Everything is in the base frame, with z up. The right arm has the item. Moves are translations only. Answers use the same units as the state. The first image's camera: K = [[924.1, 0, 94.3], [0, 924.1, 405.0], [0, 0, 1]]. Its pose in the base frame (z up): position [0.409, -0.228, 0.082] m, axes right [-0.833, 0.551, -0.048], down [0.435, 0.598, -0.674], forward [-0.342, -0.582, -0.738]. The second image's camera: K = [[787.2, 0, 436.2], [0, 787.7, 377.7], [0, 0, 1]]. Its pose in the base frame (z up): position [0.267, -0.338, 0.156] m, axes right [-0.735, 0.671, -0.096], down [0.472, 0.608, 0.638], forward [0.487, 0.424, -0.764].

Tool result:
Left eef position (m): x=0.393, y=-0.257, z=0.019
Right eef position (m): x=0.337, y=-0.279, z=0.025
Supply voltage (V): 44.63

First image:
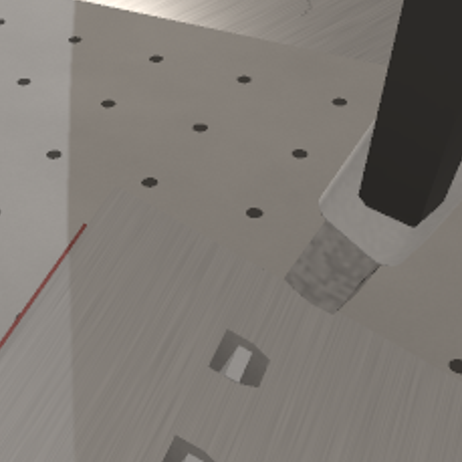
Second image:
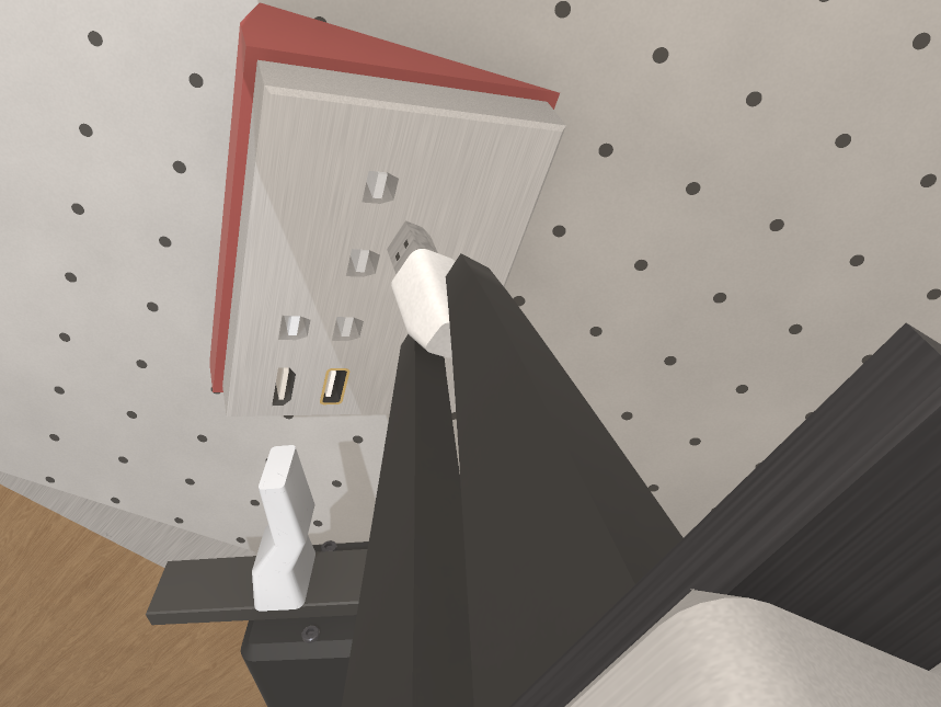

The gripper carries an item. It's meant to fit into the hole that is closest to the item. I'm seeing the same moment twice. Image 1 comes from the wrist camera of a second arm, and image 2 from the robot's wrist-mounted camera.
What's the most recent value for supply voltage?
44.63 V
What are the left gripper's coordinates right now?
x=0.393, y=-0.257, z=0.019
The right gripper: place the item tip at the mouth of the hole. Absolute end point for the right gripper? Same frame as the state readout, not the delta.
x=0.341, y=-0.287, z=0.008
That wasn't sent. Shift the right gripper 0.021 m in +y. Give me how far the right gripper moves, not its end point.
x=0.000, y=0.021, z=0.000
